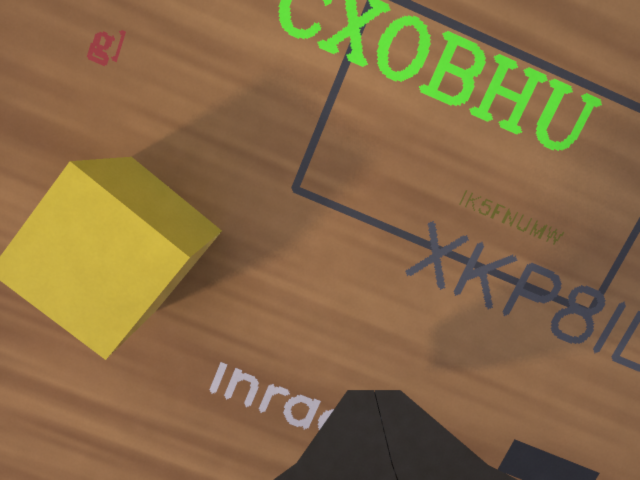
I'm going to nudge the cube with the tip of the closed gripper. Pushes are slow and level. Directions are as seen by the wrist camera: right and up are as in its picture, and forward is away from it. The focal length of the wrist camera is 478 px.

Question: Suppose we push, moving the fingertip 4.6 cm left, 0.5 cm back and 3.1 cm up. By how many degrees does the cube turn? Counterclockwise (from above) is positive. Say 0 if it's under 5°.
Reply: 0
